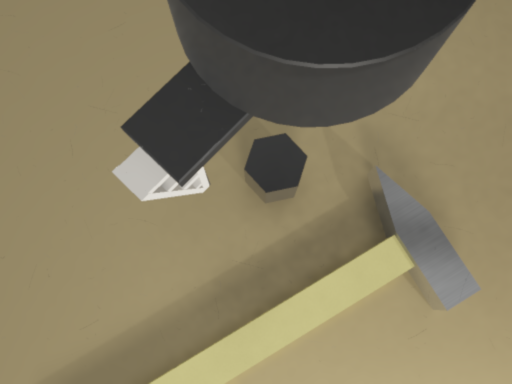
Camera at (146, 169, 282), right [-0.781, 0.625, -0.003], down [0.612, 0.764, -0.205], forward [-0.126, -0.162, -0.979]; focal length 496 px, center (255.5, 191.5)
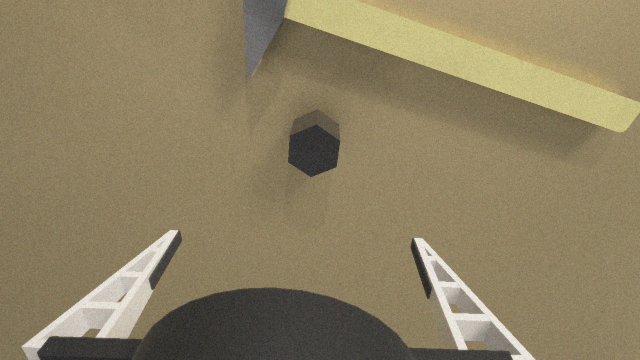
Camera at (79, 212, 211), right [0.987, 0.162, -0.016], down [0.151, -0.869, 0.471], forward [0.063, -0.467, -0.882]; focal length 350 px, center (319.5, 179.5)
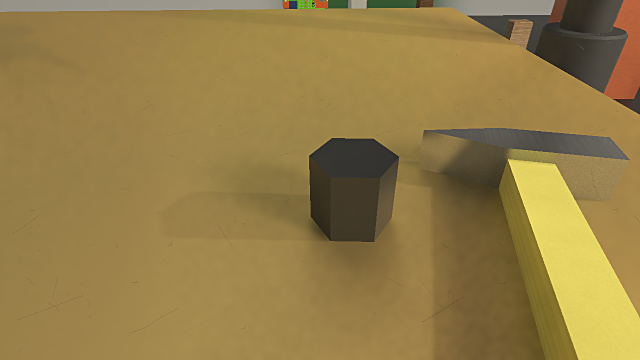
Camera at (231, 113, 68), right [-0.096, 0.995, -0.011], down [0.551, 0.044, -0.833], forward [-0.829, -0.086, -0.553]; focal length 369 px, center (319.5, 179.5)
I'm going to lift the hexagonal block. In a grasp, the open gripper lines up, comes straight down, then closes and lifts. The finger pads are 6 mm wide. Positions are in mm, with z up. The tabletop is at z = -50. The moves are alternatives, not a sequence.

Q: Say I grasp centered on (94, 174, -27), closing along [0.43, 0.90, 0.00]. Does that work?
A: No.

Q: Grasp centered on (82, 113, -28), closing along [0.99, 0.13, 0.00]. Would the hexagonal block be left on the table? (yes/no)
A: no

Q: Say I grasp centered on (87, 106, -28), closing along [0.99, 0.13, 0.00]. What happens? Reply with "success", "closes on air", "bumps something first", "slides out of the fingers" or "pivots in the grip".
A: success

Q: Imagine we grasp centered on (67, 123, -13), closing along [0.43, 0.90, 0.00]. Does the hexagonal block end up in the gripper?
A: No.

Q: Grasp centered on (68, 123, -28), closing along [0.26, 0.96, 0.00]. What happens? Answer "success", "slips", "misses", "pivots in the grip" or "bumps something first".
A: slips

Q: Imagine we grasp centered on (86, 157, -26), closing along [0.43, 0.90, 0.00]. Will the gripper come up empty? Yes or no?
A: Yes

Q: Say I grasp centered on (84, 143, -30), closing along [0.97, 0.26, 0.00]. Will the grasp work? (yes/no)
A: no

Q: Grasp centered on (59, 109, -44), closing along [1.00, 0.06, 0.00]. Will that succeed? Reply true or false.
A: true
